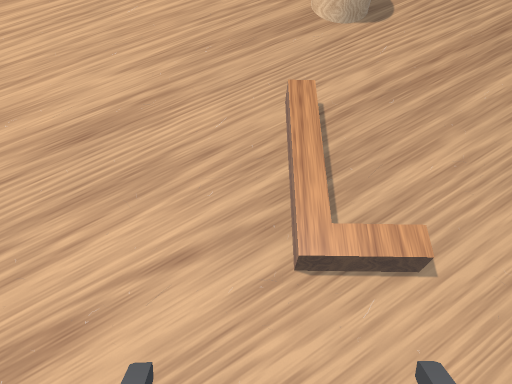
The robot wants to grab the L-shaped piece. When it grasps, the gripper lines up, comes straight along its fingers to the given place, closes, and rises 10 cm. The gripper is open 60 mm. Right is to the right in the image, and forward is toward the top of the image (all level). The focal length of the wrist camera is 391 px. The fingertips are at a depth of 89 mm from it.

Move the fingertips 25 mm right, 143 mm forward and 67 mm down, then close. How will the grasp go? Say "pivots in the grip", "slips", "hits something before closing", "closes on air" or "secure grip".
closes on air

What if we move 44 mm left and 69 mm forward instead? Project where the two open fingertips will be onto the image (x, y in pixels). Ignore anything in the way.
(43, 131) and (232, 133)

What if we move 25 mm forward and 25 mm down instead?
(179, 295) and (369, 295)

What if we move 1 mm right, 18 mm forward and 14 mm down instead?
(174, 308) and (385, 307)

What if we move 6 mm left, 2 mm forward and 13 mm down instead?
(140, 369) and (373, 368)

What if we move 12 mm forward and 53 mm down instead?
(186, 355) and (353, 355)
